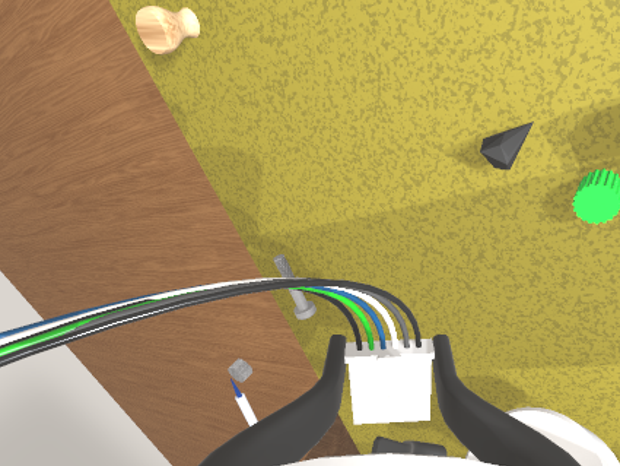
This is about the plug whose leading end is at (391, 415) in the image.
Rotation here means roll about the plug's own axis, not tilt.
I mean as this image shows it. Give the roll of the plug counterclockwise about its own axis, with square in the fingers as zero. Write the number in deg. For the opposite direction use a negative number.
2
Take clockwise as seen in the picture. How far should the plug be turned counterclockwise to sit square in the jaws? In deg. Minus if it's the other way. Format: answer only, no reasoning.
-2
